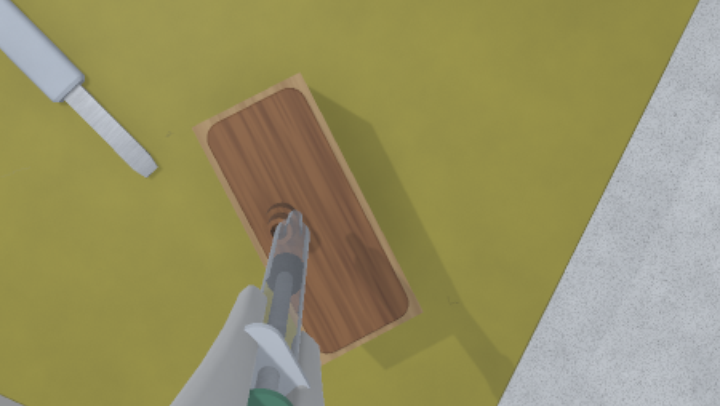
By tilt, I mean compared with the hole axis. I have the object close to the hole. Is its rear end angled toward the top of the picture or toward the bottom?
Bottom
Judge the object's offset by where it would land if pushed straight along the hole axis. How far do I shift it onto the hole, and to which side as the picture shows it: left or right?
6.5 mm to the left
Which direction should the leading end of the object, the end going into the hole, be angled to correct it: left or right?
left
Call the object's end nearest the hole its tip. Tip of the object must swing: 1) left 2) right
1
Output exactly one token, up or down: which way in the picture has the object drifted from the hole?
up
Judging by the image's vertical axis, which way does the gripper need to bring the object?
Down
